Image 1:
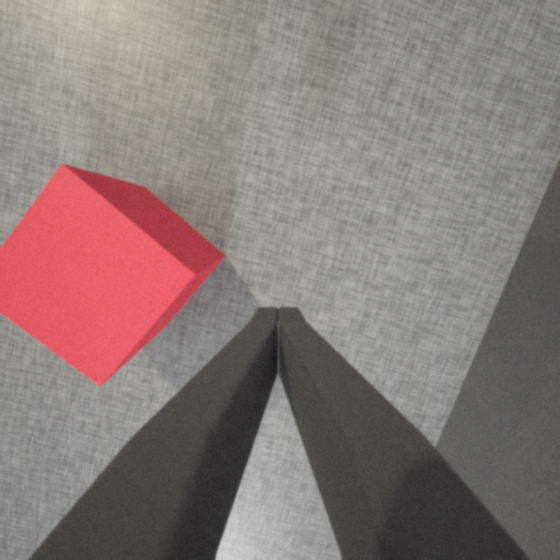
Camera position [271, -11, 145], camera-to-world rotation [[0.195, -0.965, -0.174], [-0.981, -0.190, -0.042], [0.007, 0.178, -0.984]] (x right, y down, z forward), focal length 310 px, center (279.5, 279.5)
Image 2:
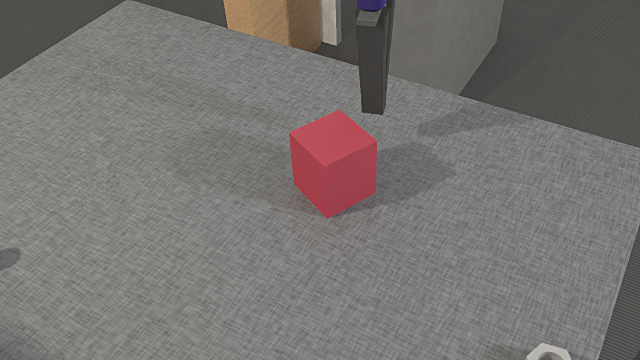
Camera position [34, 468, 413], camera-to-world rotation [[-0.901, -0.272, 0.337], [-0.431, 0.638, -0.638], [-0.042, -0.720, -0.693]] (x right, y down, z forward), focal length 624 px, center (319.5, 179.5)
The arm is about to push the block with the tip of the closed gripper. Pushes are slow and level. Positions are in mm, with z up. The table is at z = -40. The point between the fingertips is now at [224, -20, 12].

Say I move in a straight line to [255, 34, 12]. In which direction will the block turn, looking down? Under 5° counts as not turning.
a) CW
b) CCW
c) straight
b
